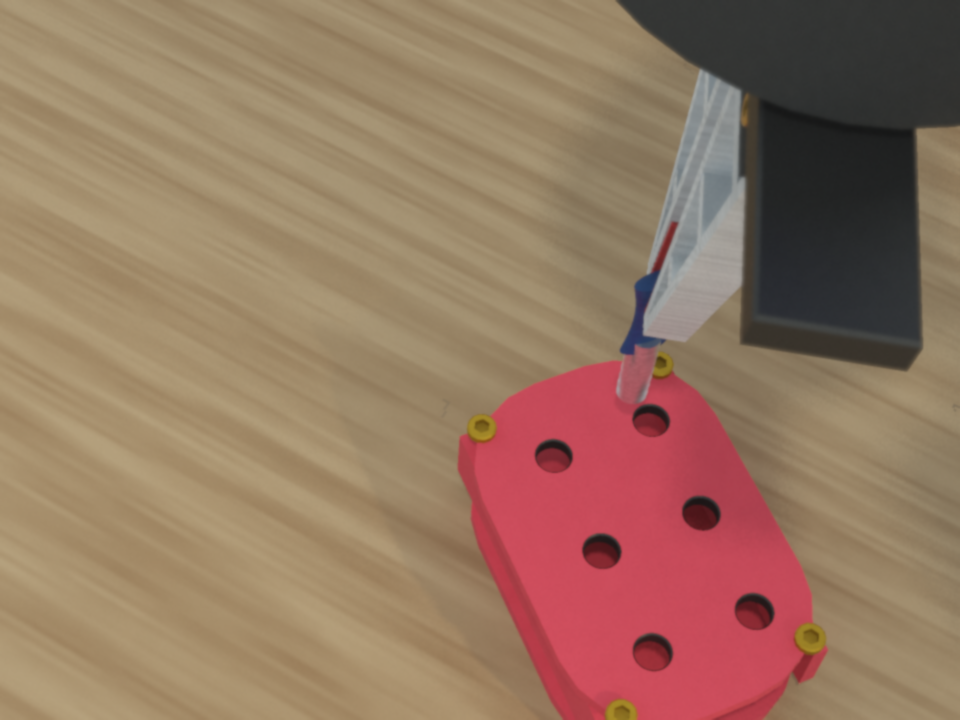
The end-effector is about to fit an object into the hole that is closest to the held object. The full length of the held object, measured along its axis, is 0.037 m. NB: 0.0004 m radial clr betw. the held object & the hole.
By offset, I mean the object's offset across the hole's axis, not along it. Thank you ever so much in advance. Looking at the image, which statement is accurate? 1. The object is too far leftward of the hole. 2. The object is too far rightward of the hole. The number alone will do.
1
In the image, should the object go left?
No
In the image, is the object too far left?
Yes
